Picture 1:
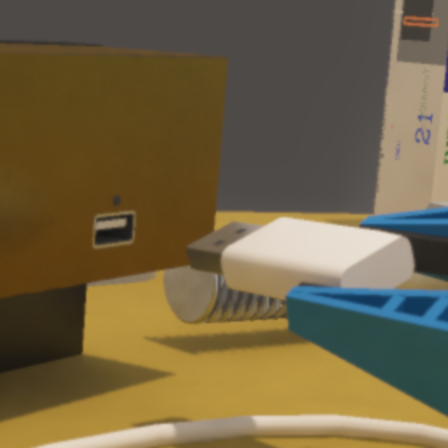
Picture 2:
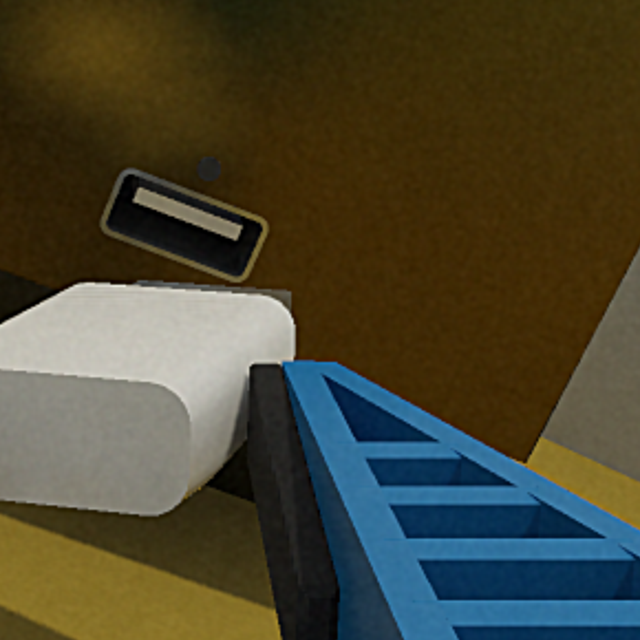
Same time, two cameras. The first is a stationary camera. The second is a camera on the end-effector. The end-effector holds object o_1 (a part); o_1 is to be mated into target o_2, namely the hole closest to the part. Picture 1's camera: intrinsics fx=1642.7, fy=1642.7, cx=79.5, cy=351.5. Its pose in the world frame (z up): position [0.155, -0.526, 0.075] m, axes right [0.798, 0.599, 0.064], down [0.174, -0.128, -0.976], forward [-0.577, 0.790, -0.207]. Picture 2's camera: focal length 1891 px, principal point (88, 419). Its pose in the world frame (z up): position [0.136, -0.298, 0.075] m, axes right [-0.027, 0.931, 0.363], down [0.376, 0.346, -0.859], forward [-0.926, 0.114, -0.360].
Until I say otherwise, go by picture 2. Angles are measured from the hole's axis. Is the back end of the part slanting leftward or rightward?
It slants leftward.
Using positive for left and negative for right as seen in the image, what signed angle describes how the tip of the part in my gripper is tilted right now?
-15°
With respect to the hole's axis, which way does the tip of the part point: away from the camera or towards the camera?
Away
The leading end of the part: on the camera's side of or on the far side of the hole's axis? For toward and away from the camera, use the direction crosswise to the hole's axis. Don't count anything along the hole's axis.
Far side
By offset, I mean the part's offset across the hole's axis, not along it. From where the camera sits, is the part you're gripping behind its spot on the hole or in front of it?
Behind
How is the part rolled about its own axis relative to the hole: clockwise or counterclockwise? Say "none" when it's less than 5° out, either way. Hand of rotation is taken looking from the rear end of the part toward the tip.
Counterclockwise
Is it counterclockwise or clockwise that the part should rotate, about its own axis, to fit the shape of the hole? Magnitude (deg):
21° clockwise
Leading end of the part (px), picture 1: (211, 244)
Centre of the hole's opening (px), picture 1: (114, 229)
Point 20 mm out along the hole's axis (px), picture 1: (206, 243)
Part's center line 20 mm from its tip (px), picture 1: (288, 258)
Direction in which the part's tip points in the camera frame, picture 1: [-0.59, -0.16, 0.79]
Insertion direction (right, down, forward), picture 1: [-0.81, -0.17, 0.55]
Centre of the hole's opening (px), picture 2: (184, 226)
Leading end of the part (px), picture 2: (212, 314)
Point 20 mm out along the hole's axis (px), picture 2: (196, 303)
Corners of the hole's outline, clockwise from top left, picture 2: (126, 171), (265, 224), (241, 279), (103, 227)
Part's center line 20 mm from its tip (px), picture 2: (144, 366)
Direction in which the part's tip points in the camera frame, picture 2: [0.29, -0.22, 0.93]
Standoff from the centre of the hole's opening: 20 mm
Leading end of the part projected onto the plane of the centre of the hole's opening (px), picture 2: (198, 234)
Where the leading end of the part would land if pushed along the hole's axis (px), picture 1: (118, 230)
